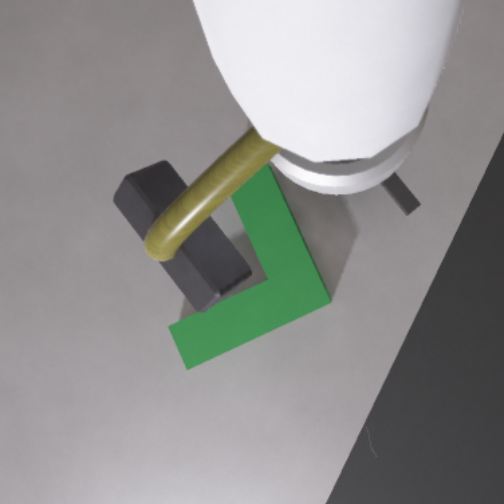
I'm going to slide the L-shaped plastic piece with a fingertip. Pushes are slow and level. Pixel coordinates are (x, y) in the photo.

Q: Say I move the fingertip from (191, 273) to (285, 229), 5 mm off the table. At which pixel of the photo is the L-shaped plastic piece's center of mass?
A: (259, 275)

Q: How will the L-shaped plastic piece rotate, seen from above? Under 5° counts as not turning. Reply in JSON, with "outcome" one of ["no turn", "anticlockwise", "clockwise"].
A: {"outcome": "clockwise"}
